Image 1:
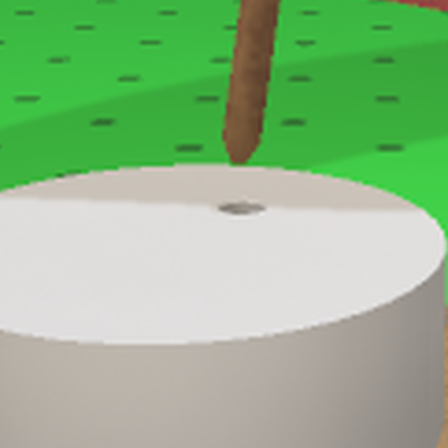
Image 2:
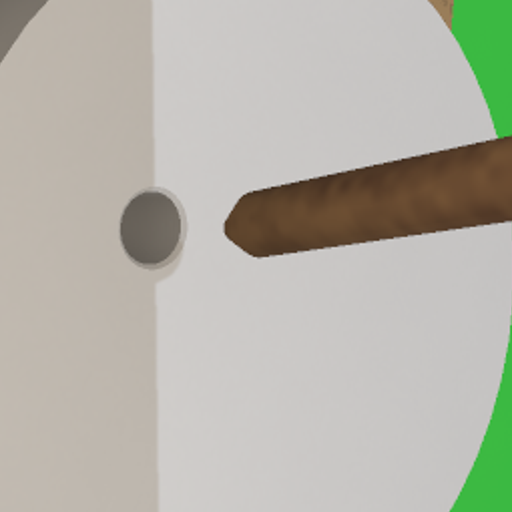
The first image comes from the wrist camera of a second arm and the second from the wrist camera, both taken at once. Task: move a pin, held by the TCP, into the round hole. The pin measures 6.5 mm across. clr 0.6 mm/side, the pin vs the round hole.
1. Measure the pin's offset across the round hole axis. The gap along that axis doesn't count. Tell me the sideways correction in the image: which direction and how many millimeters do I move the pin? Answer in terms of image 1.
Right, 0.6 mm
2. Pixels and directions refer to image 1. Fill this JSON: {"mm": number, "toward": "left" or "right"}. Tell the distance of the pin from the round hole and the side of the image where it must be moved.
{"mm": 0.6, "toward": "right"}
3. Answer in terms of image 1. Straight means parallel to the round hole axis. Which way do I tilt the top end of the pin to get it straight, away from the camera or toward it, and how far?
Away from the camera, 1.7 degrees
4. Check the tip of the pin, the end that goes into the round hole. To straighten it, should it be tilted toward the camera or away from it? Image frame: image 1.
Toward the camera
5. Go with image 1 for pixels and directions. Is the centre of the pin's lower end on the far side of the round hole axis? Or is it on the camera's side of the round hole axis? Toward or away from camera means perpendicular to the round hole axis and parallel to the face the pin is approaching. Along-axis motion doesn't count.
Camera's side
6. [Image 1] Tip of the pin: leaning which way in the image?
Left
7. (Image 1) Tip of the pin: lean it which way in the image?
Right
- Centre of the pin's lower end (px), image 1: (238, 162)
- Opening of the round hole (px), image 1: (242, 206)
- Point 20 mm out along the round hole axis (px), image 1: (240, 92)
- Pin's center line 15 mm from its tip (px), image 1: (250, 76)
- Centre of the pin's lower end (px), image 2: (233, 228)
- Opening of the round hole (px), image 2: (154, 228)
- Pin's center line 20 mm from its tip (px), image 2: (376, 202)
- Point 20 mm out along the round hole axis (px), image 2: (281, 235)
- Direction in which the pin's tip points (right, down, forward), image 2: [-0.66, 0.19, 0.72]
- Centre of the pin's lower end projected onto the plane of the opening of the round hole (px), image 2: (181, 225)
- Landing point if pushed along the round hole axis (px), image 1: (239, 212)
